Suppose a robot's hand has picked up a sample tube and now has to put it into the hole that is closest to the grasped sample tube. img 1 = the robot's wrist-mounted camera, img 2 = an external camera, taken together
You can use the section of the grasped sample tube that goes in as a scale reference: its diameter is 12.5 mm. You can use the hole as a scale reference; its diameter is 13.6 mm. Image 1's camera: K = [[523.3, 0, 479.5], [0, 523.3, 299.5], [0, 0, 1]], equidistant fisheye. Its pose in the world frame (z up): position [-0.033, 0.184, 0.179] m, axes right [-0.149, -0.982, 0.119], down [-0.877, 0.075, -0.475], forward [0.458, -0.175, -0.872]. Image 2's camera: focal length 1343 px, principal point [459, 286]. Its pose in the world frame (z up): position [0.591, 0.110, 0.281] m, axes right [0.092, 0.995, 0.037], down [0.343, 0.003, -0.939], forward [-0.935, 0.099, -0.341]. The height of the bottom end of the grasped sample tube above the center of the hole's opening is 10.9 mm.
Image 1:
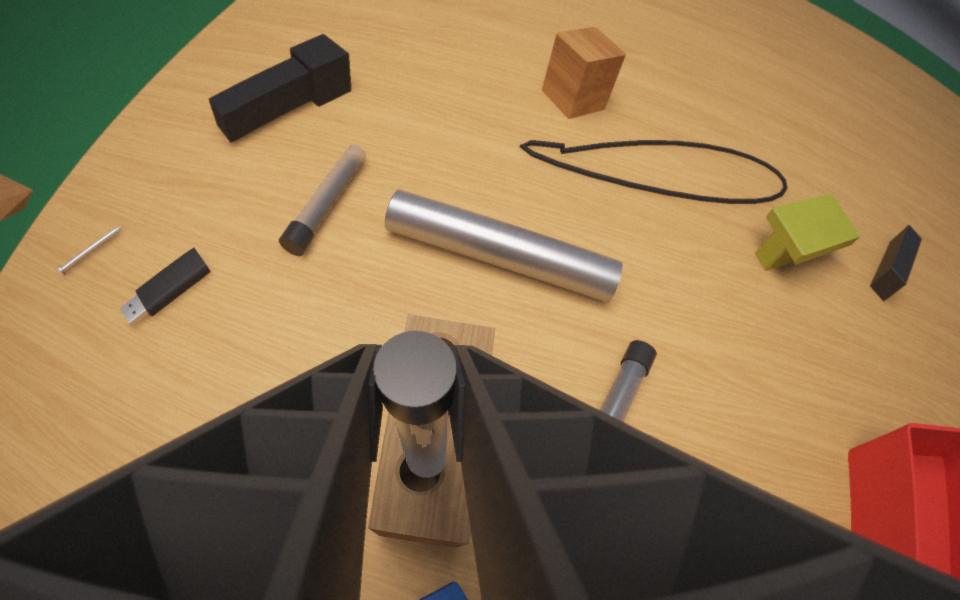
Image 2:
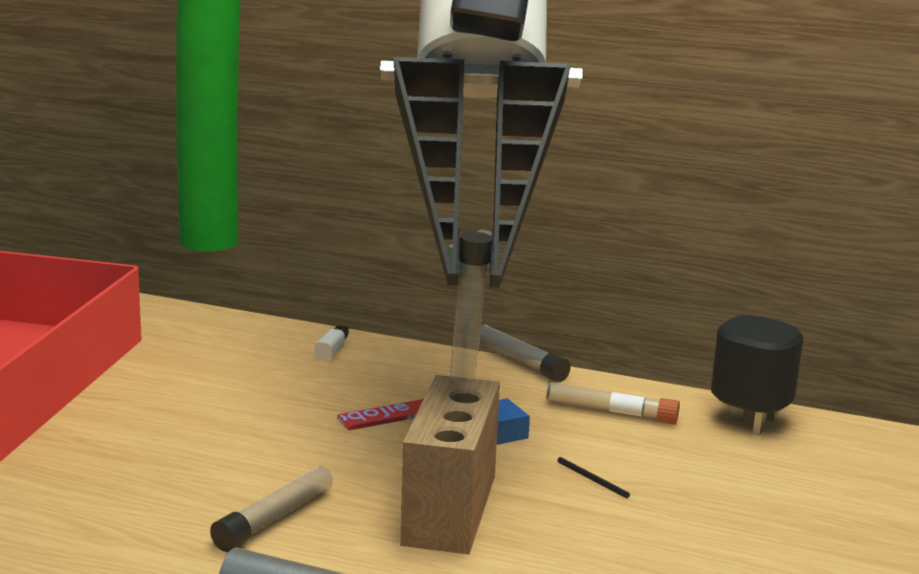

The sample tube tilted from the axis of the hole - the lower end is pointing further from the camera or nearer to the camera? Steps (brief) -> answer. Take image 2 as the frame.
If it were straight, the sample tube would be seen about 66° from end-on
It's seen about 64° from end-on
Its rear end leans 66 - 64 = 2° nearer to the camera, so its lower end points further from the camera
=> further

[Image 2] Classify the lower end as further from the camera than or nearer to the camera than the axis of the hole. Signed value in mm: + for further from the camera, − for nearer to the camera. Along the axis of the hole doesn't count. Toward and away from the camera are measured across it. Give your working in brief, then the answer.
Lower end at [462, 377], hole at [465, 396]
Gap along the axis ≈ 10.9 mm
Pushed straight in, it lands at [461, 397]
Its miss has a component of 1.9 px nearer to the camera
Scale that way ≈ 0.86 px/mm
Offset = 1.9 / 0.86 = 2.2 mm
=> -2.2

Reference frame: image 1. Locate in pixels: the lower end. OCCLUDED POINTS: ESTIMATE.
[426, 458]

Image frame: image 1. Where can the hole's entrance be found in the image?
[420, 471]

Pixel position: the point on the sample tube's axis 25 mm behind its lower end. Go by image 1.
[423, 437]

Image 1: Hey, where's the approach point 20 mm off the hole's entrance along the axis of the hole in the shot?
[420, 459]

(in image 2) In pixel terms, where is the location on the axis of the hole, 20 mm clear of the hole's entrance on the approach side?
[467, 358]

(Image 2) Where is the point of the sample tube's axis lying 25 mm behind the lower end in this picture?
[467, 330]

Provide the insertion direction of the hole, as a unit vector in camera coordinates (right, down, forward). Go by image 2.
[-0.04, 0.94, 0.34]

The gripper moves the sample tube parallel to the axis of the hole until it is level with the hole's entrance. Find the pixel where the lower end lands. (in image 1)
[425, 464]
